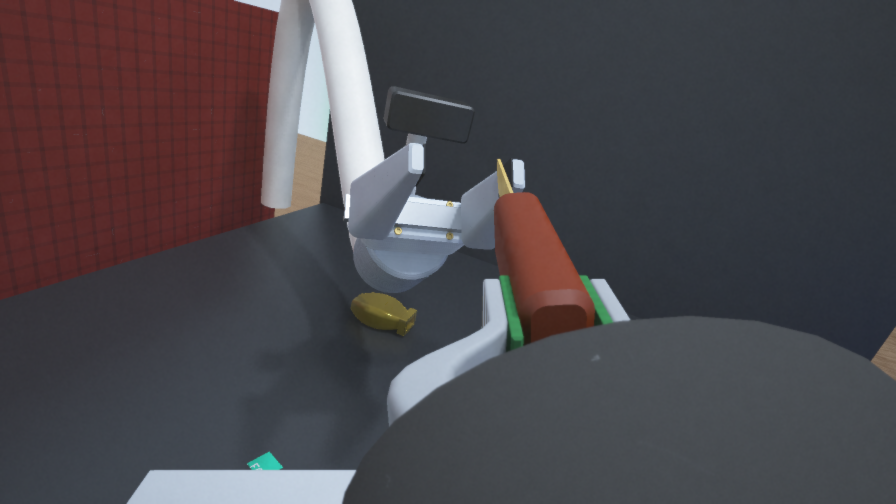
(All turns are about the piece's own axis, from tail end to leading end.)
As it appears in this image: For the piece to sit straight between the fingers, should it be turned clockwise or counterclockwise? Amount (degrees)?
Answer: Clockwise, 4°
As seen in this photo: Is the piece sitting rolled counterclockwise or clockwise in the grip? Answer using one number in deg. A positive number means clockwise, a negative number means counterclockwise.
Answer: -4
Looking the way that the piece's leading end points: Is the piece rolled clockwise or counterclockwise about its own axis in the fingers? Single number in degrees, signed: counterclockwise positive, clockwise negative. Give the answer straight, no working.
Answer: 4
